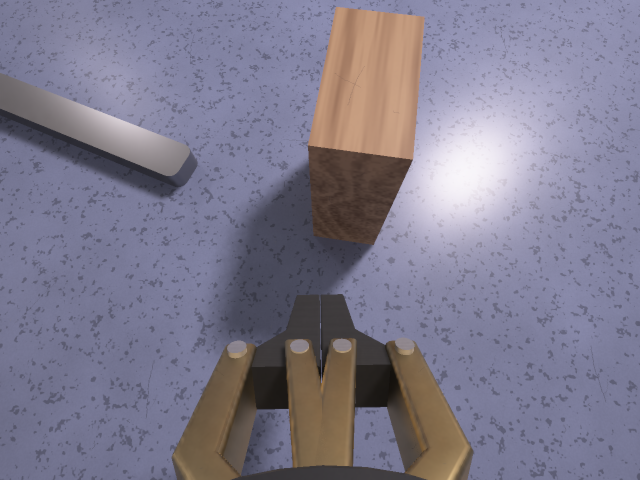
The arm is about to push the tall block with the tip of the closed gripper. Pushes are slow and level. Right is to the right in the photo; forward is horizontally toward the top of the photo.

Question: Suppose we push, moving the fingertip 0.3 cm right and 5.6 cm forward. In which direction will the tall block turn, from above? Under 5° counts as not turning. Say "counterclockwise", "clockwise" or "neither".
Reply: clockwise
